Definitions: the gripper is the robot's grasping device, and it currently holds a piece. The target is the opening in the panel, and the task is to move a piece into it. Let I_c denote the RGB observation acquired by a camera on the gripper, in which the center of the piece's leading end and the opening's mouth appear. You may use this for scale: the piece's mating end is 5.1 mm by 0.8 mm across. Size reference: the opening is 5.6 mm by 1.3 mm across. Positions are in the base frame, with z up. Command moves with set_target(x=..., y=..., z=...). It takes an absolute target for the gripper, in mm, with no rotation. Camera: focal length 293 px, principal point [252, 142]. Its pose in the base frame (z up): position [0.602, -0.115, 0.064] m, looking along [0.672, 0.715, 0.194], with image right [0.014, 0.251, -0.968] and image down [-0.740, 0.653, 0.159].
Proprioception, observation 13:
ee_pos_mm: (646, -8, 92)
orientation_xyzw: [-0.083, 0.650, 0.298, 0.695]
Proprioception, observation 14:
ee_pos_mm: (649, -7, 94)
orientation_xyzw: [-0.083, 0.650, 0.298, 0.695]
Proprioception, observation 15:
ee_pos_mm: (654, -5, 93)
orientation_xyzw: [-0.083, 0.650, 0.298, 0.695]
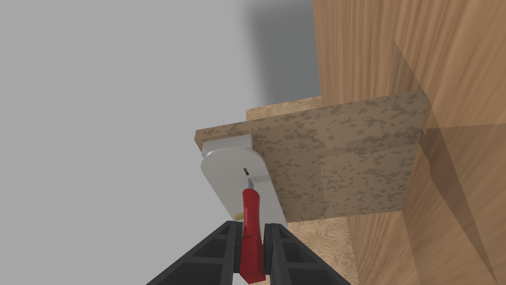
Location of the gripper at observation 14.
(649, -7, 94)

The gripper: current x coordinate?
654 mm
